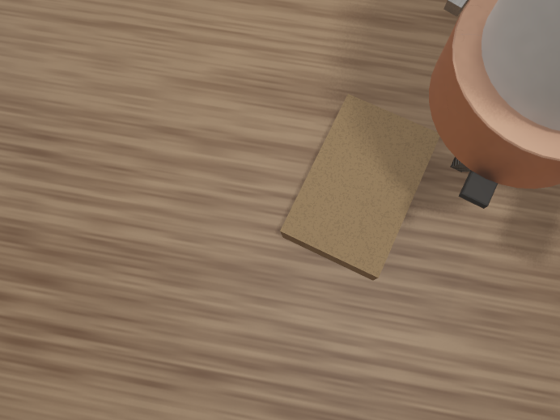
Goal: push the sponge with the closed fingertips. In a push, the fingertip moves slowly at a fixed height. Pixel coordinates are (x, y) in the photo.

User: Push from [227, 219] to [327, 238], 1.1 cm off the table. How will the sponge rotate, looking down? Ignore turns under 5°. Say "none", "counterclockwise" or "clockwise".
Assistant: counterclockwise
